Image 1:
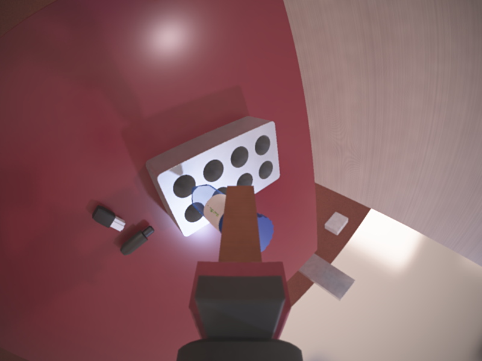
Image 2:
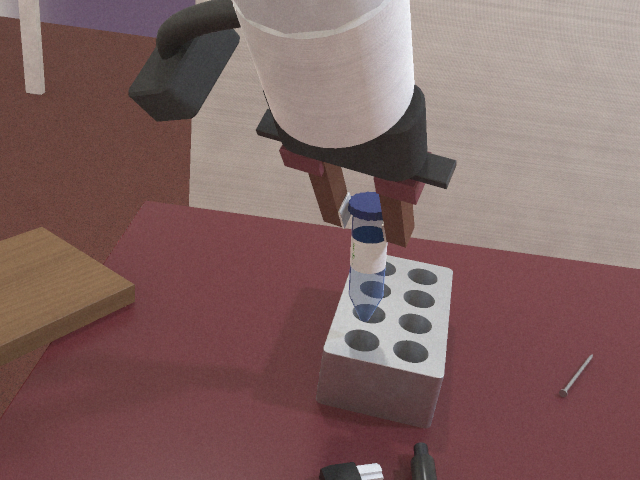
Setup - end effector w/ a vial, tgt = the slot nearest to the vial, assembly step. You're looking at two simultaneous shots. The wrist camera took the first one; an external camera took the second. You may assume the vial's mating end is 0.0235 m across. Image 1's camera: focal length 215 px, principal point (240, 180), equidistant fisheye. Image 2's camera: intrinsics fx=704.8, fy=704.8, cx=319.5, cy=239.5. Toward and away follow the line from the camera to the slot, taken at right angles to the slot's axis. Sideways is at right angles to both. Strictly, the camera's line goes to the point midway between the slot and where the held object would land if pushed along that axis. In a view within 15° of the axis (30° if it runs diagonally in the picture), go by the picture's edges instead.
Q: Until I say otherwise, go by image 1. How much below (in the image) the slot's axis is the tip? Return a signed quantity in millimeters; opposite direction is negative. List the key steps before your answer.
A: Tip at (194, 189), slot at (184, 186)
Gap along the axis ≈ 14.6 mm
Pushed straight in, it lands at (188, 183)
Its miss has a component of 4.6 px toward the top of the picture
Scale that way ≈ 1.02 px/mm
Offset = 4.6 / 1.02 = 4.5 mm
So: -4.5
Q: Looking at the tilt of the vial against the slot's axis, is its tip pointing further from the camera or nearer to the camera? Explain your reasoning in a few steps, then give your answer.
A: If it were straight, the vial would be seen about 36° from end-on
It's seen about 30° from end-on
Its back end leans 36 - 30 = 6° nearer to the camera, so its tip points further from the camera
So: Further
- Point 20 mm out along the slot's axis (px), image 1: (193, 195)
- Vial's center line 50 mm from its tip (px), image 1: (221, 211)
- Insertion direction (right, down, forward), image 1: [-0.61, -0.35, 0.71]
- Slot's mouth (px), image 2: (361, 340)
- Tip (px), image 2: (364, 319)
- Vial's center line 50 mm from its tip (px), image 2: (368, 257)
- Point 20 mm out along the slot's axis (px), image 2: (366, 316)
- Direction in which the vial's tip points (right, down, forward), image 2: [-0.02, 0.87, 0.50]
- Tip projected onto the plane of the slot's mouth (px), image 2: (361, 336)
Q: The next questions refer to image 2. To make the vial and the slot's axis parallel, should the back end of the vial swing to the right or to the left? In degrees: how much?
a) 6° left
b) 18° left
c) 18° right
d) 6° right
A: d
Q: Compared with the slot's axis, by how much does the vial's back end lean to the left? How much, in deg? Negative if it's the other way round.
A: +6
